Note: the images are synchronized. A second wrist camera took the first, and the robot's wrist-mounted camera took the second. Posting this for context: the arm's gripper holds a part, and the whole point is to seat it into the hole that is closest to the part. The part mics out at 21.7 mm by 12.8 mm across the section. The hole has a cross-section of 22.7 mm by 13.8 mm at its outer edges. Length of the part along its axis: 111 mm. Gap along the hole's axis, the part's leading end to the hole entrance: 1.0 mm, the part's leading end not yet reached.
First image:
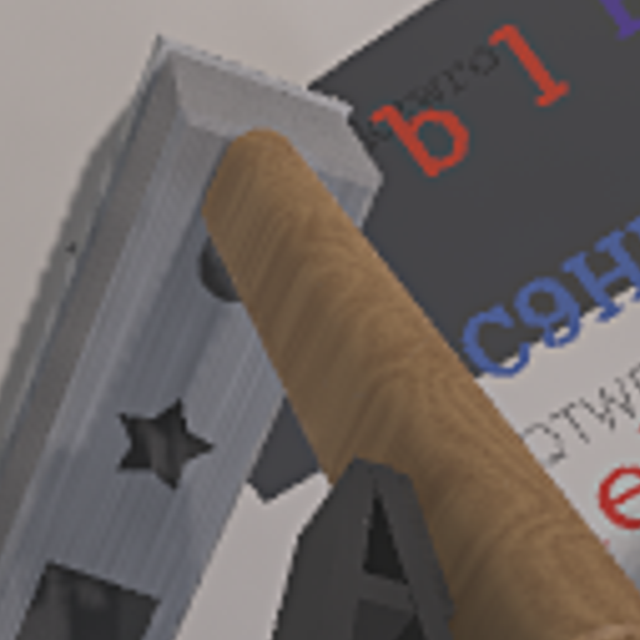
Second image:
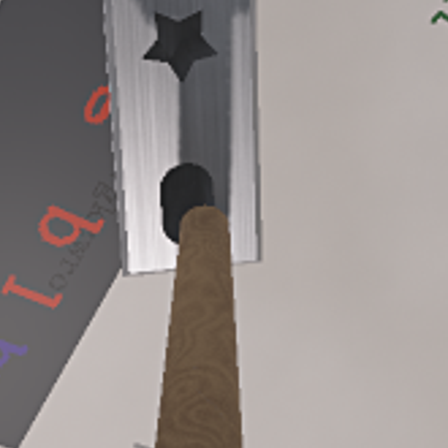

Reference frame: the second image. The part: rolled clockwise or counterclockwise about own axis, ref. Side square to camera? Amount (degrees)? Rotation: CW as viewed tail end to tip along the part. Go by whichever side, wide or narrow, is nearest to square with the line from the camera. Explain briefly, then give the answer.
Across its tip, its midline runs from [182, 243] to [227, 243]
Square to the camera, that would run from [182, 243] to [227, 244]
So it's rolled about 2° counterclockwise
Answer: 2° counterclockwise
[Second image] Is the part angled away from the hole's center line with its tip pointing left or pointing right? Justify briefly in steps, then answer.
Tip at [205, 243]
50 mm back along its center line: [201, 375]
If it were straight, that would be at [239, 370]
The difference has a component of 37.8 px left
At about 5.6 px/mm, that's 37.8 / 5.6 = 6.8 mm
Its tail end leans asin(6.8 / 50) = 8° that way, so its tip points right
Answer: Right
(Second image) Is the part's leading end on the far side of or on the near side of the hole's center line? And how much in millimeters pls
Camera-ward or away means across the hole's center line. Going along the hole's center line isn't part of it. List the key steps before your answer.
The second image: tip at [205, 243], hole at [187, 205]
The first image: tip at [248, 185], hole at [246, 244]
Let g be the gap along the axis, d the offset away from the second image's camera, and s the offset to the right in the second image
s ≈ 1.9 mm
In the second image it looks 10.6 mm out along the axis: 0.4 g + 0.92 d - 0.01 s = 10.6
In the first image it looks -9.6 mm out along the axis: 0.41 g - 0.83 d - 0.38 s = -9.6
Solving: g = 0.9 mm, d = 11.1 mm
Answer: 11.1 mm to the far side
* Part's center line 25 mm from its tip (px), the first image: [288, 250]
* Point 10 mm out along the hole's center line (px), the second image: [191, 221]
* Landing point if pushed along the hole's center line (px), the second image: [204, 242]
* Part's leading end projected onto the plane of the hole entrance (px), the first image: [247, 183]
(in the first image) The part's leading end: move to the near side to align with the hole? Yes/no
No
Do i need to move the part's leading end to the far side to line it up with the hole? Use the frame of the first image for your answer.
Yes
